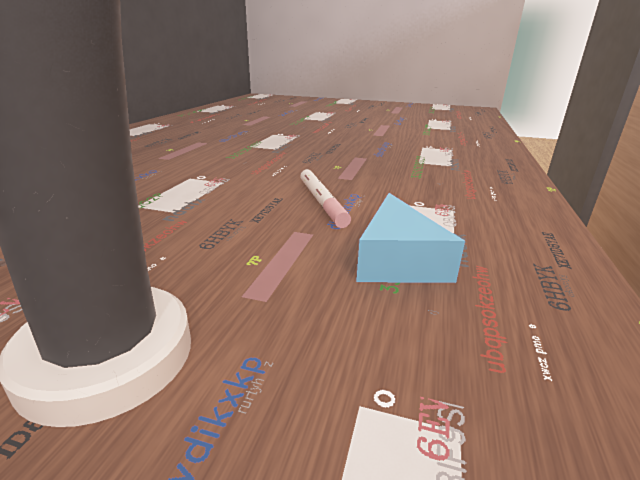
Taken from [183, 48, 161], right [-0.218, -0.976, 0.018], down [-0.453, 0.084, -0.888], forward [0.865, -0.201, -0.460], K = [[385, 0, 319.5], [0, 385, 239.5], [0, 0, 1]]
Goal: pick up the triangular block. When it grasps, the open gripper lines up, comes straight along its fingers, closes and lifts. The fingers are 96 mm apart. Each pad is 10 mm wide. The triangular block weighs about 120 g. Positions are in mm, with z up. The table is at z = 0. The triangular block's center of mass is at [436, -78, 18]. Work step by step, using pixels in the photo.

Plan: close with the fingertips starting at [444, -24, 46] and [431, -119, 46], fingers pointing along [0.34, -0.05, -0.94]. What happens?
Open fingertips: [335, 210] and [457, 208]
Their height above the table: 46 mm
Way in: clear.
Between the pads: nothing. They close 9 mm short of it.
Answer: The fingers miss it, and close on air.
